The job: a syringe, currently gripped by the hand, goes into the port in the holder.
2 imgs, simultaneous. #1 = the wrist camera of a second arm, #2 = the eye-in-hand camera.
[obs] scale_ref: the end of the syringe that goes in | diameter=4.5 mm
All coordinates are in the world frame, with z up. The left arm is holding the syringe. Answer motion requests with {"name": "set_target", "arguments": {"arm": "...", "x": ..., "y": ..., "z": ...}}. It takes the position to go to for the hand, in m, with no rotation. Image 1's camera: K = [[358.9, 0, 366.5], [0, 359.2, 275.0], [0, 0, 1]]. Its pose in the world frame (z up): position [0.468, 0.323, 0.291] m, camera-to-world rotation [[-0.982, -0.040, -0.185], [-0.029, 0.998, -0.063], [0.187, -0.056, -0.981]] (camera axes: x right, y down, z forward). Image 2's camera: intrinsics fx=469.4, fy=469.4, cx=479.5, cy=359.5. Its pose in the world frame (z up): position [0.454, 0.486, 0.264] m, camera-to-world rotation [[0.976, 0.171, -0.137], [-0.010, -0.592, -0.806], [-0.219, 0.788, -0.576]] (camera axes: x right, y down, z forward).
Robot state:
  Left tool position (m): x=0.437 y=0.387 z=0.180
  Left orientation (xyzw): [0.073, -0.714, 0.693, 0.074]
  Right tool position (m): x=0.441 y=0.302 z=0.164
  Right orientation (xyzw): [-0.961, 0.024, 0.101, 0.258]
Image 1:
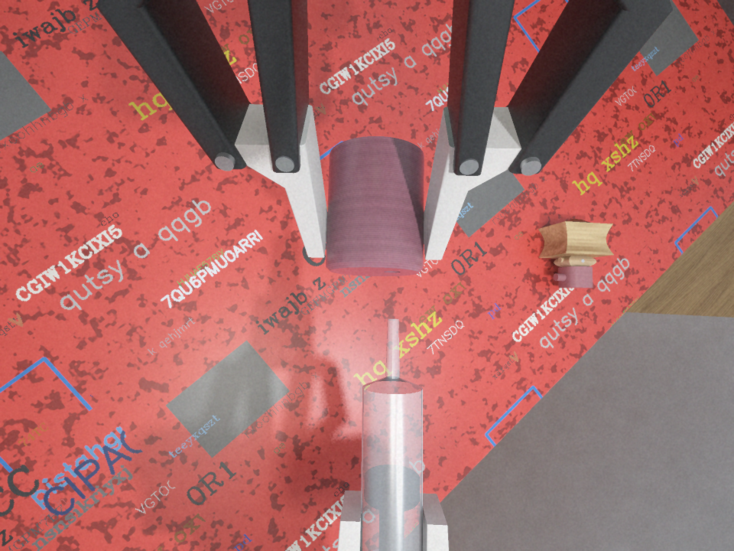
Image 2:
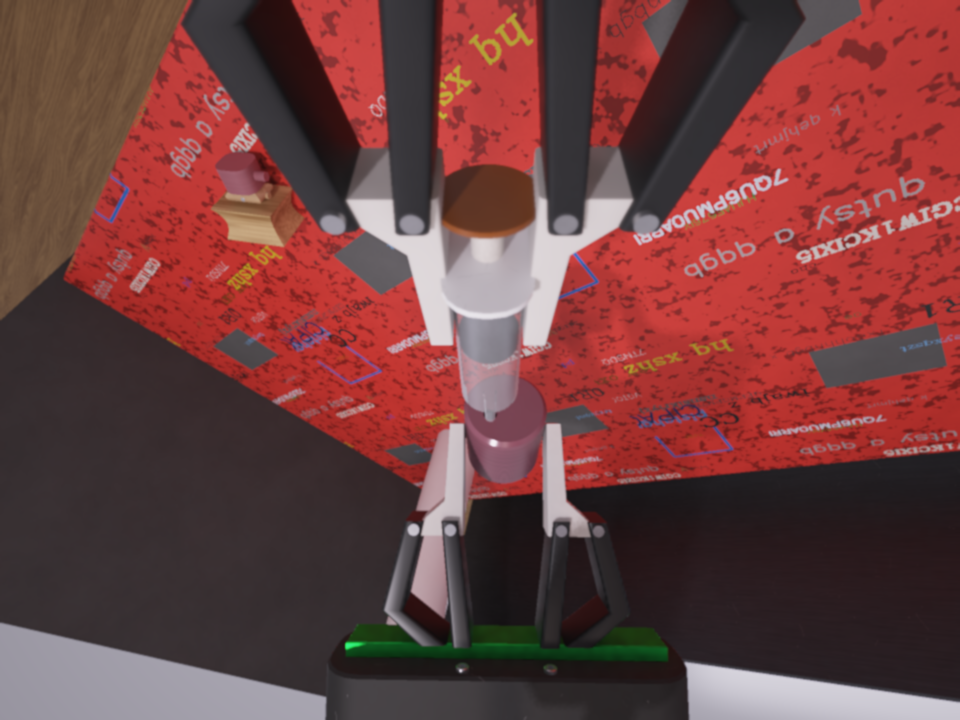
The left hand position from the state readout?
x=0.437 y=0.387 z=0.180

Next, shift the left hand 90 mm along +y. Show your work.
Now at x=0.437 y=0.387 z=0.180
Move by x=0.000 y=0.090 z=0.000
x: 0.437 + 0.000 = 0.437
y: 0.387 + 0.090 = 0.477
z: 0.180 + 0.000 = 0.180
Answer: {"name": "set_target", "arguments": {"arm": "left", "x": 0.437, "y": 0.477, "z": 0.180}}
